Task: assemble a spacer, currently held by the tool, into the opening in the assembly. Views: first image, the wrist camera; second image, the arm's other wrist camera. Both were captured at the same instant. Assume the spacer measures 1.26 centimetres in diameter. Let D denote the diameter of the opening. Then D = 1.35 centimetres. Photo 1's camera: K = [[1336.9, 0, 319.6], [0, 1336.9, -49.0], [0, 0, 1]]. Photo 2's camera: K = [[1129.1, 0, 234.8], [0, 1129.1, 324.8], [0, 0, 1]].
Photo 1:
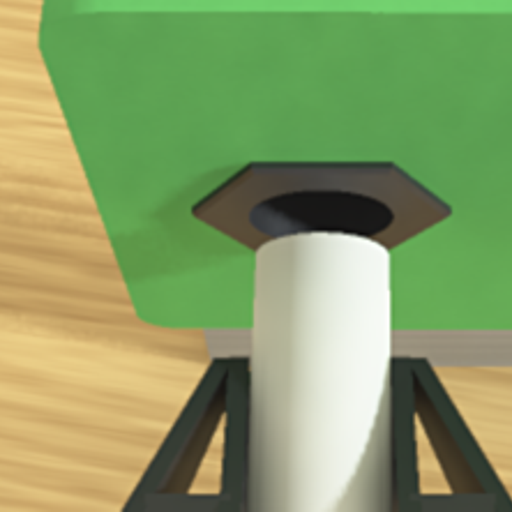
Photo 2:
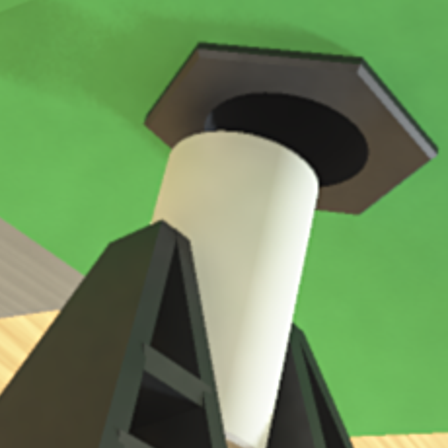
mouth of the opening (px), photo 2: (286, 143)
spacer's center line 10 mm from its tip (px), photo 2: (217, 283)
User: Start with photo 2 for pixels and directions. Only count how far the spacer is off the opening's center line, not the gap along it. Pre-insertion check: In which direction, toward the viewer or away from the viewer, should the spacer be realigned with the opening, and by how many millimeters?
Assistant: Toward the viewer, 3 mm
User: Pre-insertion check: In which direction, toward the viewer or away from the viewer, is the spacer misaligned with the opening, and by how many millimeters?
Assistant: Away from the viewer, 3 mm
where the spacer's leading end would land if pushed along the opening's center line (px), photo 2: (248, 152)
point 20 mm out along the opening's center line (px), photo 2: (238, 367)
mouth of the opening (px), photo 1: (321, 218)
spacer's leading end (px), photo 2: (242, 177)
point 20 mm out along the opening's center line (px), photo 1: (321, 441)
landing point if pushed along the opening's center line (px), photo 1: (322, 233)
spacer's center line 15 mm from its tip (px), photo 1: (320, 420)
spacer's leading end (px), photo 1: (322, 257)
